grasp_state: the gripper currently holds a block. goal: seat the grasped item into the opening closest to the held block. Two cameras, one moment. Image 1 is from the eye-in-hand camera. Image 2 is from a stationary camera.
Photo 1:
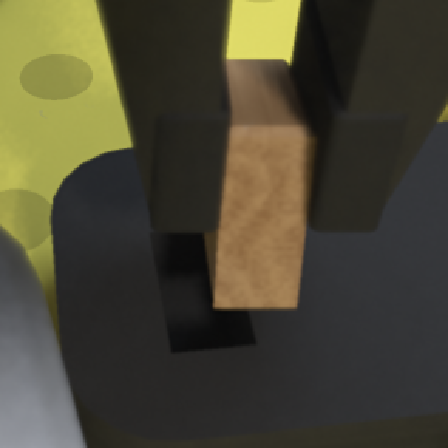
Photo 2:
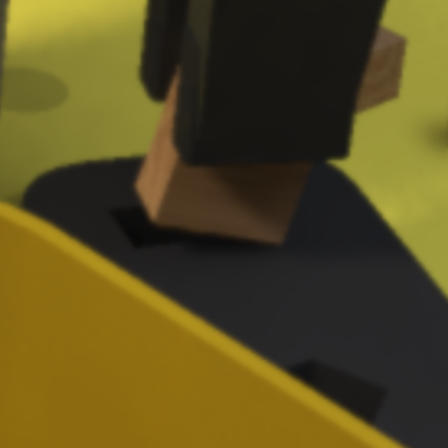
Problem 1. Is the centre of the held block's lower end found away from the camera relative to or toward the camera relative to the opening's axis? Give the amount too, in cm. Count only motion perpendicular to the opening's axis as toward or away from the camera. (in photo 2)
Toward, 0.47 cm
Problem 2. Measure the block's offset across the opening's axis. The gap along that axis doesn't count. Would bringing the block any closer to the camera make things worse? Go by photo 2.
Yes
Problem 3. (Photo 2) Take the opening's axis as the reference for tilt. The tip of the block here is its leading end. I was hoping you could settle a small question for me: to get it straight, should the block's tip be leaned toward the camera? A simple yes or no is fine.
No
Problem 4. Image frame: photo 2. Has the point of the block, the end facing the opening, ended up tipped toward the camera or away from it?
Toward the camera
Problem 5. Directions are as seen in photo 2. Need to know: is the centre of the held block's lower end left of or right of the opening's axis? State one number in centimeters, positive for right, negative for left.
+0.22
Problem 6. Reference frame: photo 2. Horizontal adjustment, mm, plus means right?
-2.2 mm
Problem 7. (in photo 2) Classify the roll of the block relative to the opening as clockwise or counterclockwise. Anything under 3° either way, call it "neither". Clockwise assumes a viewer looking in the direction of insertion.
Clockwise
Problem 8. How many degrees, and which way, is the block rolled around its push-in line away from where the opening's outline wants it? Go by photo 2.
7° clockwise.
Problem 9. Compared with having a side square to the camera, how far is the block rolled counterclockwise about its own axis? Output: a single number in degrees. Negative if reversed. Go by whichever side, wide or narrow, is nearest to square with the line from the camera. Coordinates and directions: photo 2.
+24
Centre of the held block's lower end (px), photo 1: [245, 264]
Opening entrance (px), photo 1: [200, 285]
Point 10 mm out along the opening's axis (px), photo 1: [205, 228]
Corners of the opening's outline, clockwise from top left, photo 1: [149, 232], [225, 225], [257, 344], [171, 353]
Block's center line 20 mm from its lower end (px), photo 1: [257, 112]
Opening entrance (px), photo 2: [188, 221]
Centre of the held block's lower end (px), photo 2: [206, 220]
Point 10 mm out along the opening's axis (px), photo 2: [196, 148]
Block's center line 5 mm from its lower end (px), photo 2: [219, 184]
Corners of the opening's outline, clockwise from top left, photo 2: [106, 209], [240, 194], [269, 232], [134, 248]
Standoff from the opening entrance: 0.30 cm
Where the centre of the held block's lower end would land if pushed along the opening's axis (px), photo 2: [203, 241]
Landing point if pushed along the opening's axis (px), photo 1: [243, 280]
